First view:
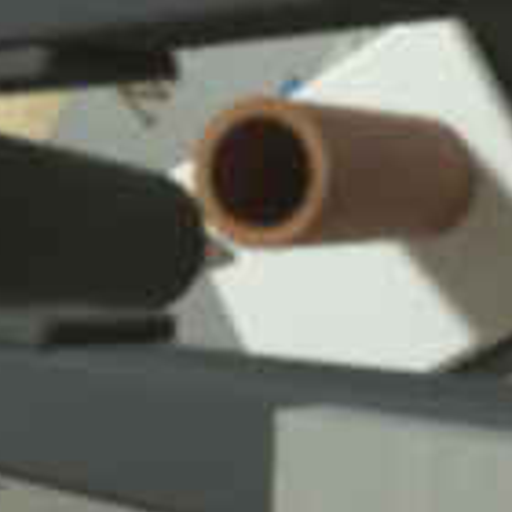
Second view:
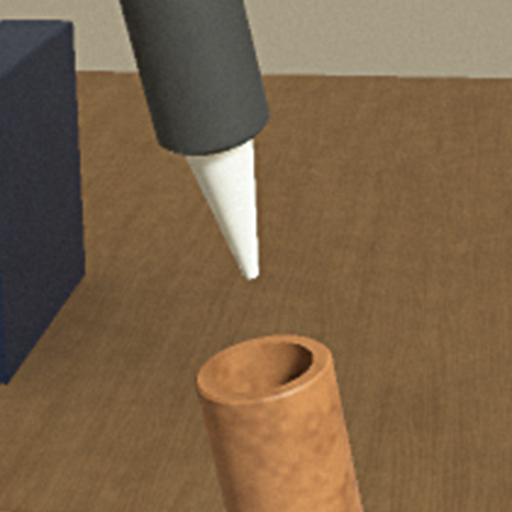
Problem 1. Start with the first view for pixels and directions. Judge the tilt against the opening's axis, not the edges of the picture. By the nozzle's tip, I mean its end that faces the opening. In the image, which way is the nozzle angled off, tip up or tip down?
Tip down

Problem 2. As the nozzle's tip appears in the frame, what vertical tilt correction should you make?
Tip tilted up

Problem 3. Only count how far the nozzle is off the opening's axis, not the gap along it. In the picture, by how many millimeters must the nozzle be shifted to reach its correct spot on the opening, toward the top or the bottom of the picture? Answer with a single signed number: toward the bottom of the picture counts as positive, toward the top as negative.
-9.4 mm

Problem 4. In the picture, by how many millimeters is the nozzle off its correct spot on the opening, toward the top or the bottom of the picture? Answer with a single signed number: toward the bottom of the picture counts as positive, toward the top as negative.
+9.4 mm

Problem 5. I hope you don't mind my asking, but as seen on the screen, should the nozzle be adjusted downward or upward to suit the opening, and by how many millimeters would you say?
Upward, 9.4 mm
